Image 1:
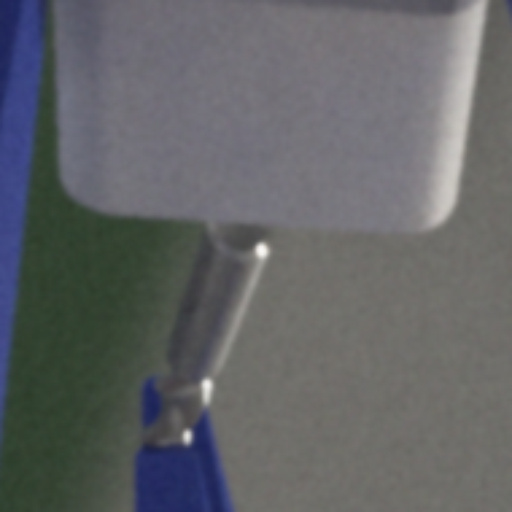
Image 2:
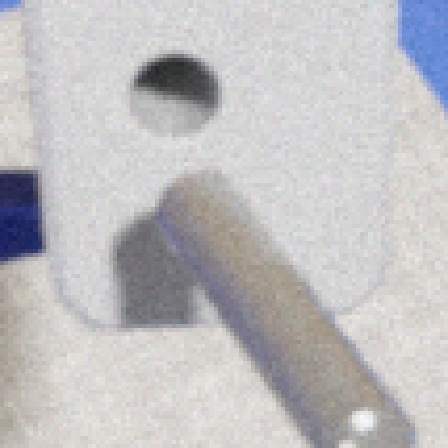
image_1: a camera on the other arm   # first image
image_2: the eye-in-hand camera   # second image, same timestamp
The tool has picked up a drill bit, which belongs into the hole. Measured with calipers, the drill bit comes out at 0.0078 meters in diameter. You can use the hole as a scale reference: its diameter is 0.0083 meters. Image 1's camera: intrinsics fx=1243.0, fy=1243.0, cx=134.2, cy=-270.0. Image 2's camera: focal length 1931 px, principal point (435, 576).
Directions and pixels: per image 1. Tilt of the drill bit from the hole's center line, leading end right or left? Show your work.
Leading end at (241, 225)
50 mm back along its center line: (180, 391)
If it were straight, that would be at (226, 494)
The difference has a component of 55.3 px left
At about 7.27 px/mm, that's 55.3 / 7.27 = 7.6 mm
Its rear end leans asin(7.6 / 50) = 9° that way, so its leading end points right
Final answer: Right

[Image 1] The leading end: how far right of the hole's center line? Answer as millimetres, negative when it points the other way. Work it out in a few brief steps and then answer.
Leading end at (241, 225), hole at (286, 144)
Gap along the axis ≈ 12.9 mm
Pushed straight in, it lands at (245, 141)
Its miss has a component of 41.1 px left
Scale that way ≈ 9.06 px/mm
Offset = 41.1 / 9.06 = 4.5 mm
Final answer: -4.5

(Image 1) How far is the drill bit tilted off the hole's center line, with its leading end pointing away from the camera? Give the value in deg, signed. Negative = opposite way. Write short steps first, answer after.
Leading end at (241, 225)
50 mm back along its center line: (180, 391)
If it were straight, that would be at (226, 494)
The difference has a component of 86.0 px farther from the camera
At about 6.87 px/mm, that's 86.0 / 6.87 = 12.5 mm
Its rear end leans asin(12.5 / 50) = 14° that way, so its leading end points closer to the camera
Final answer: -14
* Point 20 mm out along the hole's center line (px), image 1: (277, 271)
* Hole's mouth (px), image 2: (175, 99)
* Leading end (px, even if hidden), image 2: (193, 203)
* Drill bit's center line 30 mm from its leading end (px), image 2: (335, 400)
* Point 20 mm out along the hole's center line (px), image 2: (199, 189)
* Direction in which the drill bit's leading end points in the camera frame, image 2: [-0.45, -0.64, 0.63]
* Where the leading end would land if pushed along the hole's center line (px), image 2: (178, 145)
